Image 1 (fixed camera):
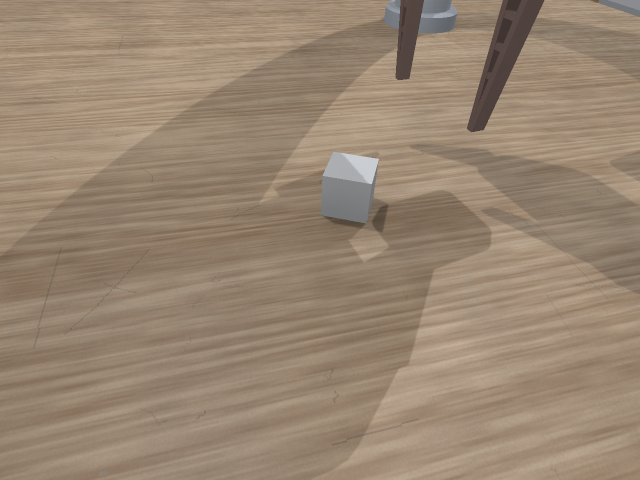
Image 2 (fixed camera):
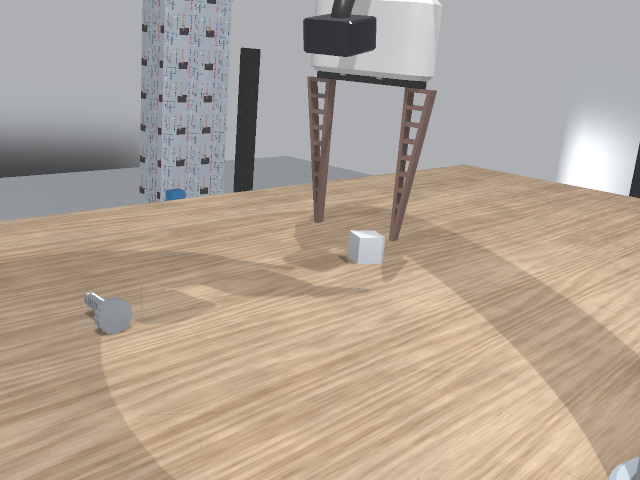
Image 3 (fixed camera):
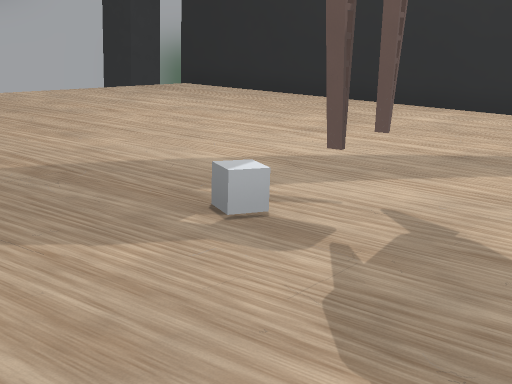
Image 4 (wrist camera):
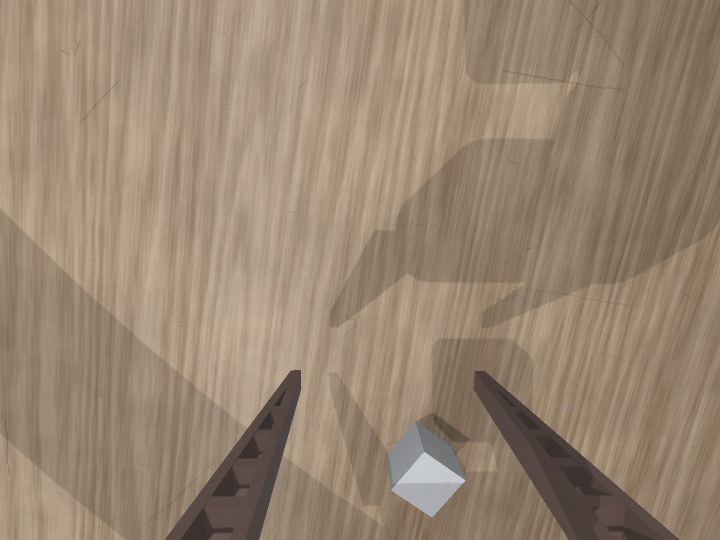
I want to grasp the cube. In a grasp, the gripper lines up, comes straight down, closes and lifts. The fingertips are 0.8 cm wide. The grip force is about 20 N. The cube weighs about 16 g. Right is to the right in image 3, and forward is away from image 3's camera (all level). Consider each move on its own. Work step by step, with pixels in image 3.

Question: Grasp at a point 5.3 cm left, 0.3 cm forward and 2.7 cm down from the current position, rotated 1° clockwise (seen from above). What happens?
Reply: Open fingertips: (231, 194) and (291, 172)
Their height above the table: 1.7 cm
Way in: clear.
The fingers overlap it by 0.9 cm from their tips.
They meet a corner or a slope.
That's too steep for friction to hold.
Answer: It slips out as the fingers close.

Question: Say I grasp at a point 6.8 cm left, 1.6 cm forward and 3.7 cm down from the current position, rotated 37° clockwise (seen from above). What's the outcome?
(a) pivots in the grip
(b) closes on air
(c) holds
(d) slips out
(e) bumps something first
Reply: Open fingertips: (181, 196) and (291, 189)
Their height above the table: 0.8 cm
Way in: clear.
The fingers overlap it by 1.8 cm from their tips.
Width at the pads: 2.5 cm
Once gripped, the pads press on it head-on.
Weight: about 16 g
Center of mass: (240, 186), 0.5 cm horizontally from the middle of where it's gripped
The pads can hold that.
Answer: c

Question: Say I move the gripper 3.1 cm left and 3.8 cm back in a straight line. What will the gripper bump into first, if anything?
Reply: Path of the gripper's tip: (361, 139) to (311, 149)
Height above the table: 4.5 cm to 4.5 cm
Nothing is in the way.
Answer: Nothing

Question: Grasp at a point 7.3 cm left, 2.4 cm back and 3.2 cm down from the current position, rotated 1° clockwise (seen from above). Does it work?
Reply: Open fingertips: (188, 214) and (259, 187)
Their height above the table: 1.3 cm
Way in: a finger hits the cube at (266, 166).
Answer: No.
